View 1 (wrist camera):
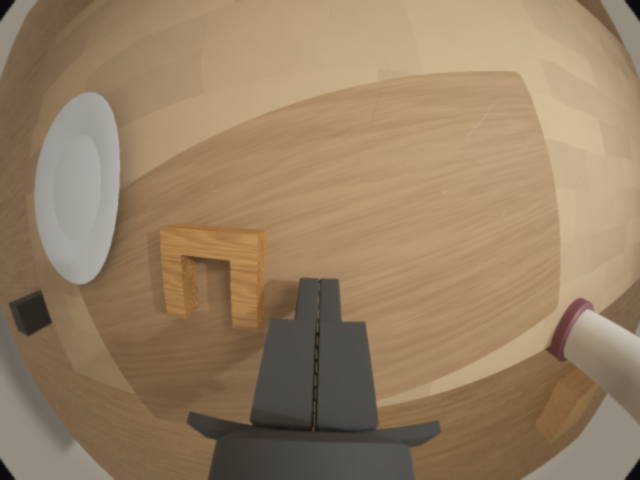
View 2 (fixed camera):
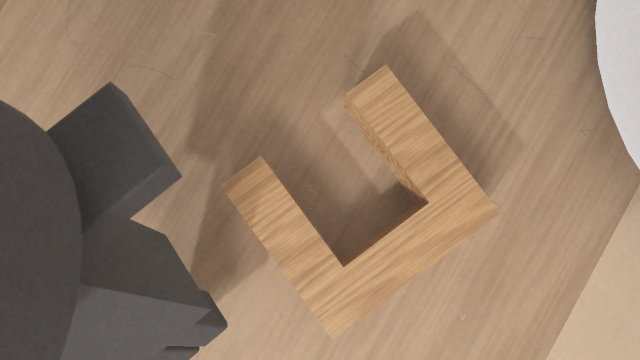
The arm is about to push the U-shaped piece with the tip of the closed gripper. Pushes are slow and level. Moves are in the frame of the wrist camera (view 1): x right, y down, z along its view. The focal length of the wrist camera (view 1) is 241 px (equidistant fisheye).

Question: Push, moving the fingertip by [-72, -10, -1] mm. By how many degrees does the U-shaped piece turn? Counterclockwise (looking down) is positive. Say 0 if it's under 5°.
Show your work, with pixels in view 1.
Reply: The push goes from [319, 287] to [217, 270].
In view 1, it goes mostly left.
The center of mass is at [211, 267].
The push's line passes through the center of mass.
Pushing left, through the center of mass, slides it with almost no turn.
Answer: 0
